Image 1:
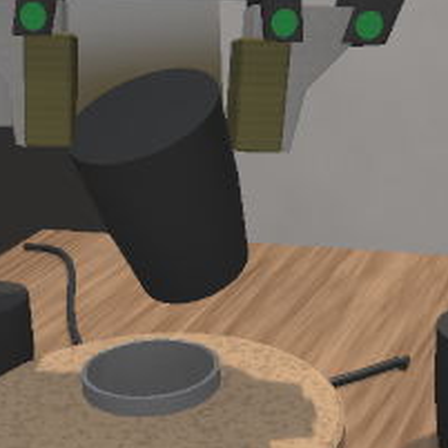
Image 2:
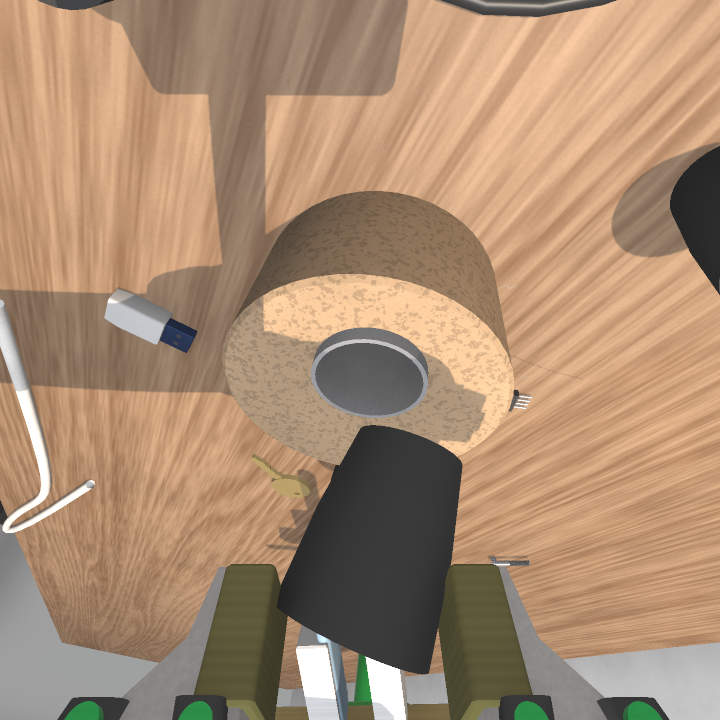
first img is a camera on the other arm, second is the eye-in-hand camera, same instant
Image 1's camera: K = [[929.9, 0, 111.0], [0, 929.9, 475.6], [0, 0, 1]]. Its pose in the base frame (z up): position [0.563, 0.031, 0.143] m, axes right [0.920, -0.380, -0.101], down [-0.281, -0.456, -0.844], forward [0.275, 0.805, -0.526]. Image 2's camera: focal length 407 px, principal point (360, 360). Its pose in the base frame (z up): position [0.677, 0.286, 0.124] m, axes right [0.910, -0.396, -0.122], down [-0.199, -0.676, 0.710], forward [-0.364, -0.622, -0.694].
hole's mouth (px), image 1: (149, 366)
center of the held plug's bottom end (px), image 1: (194, 266)
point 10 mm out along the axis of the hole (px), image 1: (146, 326)
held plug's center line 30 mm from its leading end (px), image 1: (152, 147)
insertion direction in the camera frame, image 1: [0.10, 0.84, 0.53]
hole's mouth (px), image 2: (368, 382)
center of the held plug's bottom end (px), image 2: (409, 449)
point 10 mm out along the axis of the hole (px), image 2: (364, 411)
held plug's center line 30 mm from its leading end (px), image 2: (362, 591)
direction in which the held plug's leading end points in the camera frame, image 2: [0.35, -0.83, 0.42]
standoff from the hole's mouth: 21.8 mm
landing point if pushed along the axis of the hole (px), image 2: (412, 378)
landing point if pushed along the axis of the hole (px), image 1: (199, 356)
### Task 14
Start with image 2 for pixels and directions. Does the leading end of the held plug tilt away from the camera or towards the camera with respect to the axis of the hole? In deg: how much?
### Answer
towards, 17 degrees
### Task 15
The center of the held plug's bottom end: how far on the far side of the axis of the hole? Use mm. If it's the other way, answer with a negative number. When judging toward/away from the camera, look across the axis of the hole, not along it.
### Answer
-3.4
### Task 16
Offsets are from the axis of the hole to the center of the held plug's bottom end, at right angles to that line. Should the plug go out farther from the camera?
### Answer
Yes
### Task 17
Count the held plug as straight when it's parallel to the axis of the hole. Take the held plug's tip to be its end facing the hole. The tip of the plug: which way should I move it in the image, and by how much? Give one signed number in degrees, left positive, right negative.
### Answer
14°
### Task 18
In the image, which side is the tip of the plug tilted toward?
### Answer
Right
